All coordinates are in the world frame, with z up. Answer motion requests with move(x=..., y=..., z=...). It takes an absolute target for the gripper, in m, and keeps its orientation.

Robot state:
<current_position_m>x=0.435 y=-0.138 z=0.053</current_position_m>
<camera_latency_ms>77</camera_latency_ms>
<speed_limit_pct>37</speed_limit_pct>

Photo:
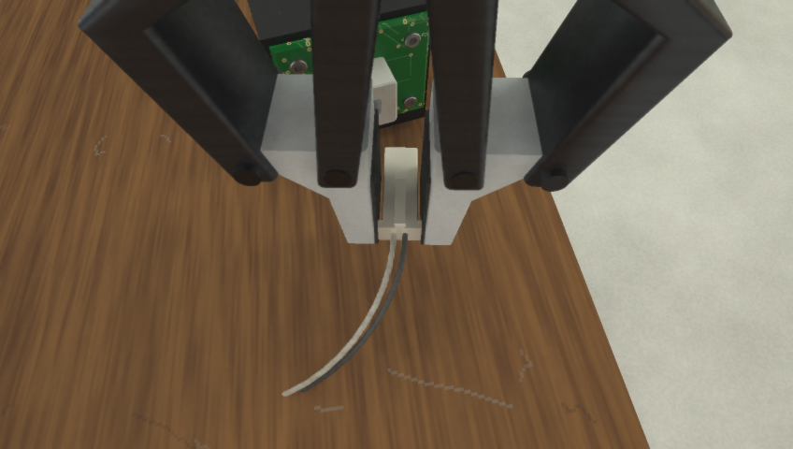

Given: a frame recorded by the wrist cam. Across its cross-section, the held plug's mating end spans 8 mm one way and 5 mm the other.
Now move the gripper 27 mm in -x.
move(x=0.408, y=-0.138, z=0.053)
